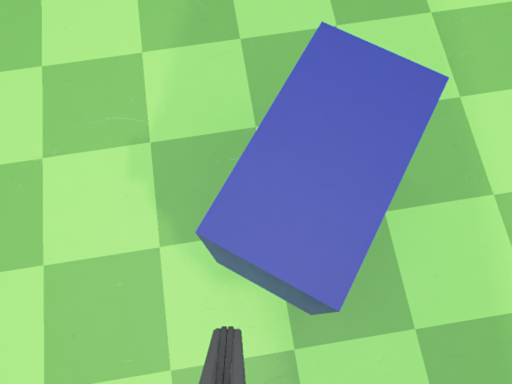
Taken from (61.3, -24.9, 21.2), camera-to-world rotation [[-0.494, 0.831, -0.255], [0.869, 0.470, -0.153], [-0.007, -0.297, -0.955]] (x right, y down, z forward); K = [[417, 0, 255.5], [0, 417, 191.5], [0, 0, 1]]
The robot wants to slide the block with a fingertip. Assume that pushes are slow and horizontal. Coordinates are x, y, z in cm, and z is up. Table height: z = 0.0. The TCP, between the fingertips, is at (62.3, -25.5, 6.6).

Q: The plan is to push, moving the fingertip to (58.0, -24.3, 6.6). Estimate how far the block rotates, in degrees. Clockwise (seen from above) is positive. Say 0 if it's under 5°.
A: -11

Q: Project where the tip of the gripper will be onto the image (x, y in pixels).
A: (321, 244)

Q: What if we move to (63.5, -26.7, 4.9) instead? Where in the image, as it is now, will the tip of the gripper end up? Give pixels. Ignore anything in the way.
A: (187, 351)

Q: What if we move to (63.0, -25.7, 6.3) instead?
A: (213, 353)

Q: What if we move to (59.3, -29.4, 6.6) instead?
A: (178, 207)
